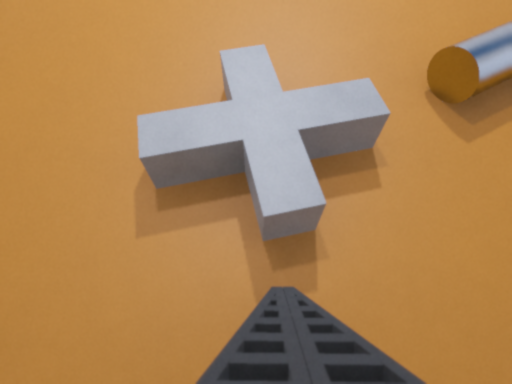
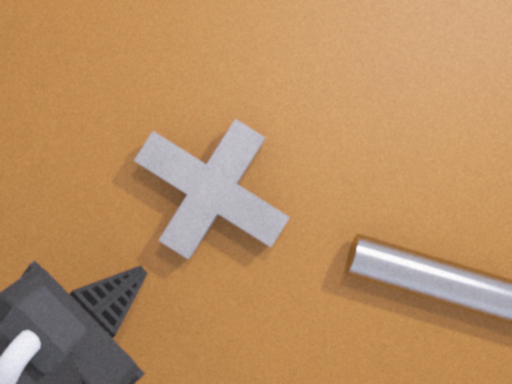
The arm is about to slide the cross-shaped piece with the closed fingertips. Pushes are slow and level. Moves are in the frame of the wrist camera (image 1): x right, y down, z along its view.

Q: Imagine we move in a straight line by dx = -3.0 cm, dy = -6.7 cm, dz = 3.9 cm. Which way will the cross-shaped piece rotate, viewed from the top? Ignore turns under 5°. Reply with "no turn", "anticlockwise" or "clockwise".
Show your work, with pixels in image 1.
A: The push goes from (282, 294) to (219, 145).
In image 1, it goes mostly up.
The center of mass is at (263, 132).
The push's line passes left of the center of mass.
Pushing up, left of the center of mass, turns it clockwise.
Answer: clockwise
